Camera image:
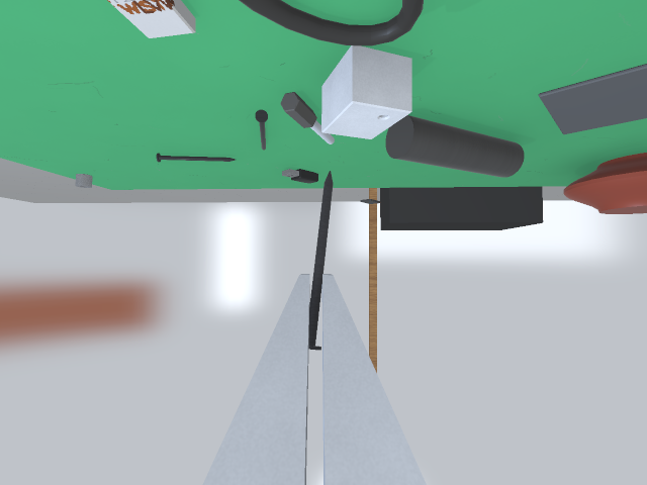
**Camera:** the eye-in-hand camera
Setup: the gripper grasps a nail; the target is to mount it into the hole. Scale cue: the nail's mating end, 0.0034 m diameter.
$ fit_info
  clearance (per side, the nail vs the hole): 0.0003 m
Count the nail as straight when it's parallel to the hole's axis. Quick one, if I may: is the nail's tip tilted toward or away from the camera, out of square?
Away
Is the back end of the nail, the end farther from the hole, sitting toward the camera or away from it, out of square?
Toward the camera
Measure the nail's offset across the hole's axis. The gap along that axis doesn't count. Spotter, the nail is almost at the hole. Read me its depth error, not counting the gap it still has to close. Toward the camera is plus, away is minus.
+25 mm
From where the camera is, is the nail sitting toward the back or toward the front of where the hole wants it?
front
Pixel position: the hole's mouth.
[383, 117]
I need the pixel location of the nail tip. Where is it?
[330, 170]
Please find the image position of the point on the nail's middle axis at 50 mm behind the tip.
[314, 307]
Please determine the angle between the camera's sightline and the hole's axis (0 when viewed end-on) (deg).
67.7°
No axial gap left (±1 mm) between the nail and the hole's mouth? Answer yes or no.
No
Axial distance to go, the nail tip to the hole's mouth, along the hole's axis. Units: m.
0.029 m
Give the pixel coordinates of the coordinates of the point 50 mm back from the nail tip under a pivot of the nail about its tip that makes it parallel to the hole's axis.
[329, 306]
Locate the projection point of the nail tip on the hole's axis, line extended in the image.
[383, 184]
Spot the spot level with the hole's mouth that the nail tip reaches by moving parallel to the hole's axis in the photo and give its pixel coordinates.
[330, 92]
